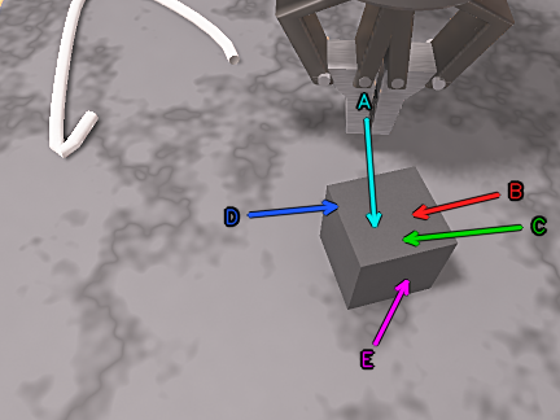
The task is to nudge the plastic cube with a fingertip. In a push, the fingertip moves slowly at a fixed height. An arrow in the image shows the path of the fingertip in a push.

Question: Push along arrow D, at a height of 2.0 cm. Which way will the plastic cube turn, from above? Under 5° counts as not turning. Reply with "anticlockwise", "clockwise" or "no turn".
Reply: clockwise
